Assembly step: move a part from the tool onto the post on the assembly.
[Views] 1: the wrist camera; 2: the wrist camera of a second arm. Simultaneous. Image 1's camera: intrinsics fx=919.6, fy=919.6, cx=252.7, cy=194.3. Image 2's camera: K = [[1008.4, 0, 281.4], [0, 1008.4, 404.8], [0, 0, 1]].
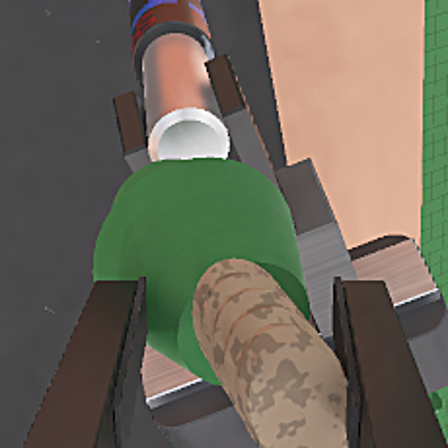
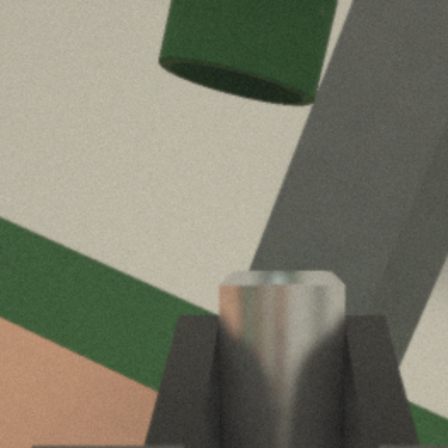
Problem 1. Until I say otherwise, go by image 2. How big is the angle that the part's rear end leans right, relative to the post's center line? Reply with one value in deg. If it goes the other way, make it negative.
13.2
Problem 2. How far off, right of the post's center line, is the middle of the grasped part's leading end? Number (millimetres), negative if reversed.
-6.6
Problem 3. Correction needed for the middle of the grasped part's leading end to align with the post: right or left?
Right
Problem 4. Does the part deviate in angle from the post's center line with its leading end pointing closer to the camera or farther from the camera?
Farther
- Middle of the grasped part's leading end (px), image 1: [167, 212]
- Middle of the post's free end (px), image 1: [189, 149]
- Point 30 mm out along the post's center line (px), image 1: [200, 209]
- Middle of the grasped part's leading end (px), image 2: [236, 84]
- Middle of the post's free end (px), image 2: [281, 271]
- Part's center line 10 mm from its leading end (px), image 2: [251, 15]
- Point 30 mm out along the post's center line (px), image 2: [281, 64]
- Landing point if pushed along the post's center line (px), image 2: [237, 271]
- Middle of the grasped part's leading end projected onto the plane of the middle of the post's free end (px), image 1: [161, 156]
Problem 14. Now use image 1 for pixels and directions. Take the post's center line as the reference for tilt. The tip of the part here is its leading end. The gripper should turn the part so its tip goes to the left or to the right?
So the tip goes to the right.
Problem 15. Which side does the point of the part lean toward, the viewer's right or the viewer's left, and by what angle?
The viewer's left, 13.1°
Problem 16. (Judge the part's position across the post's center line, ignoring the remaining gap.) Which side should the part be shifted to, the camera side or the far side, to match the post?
The camera side, 0.9 mm.
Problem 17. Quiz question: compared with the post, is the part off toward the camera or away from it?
Away from it
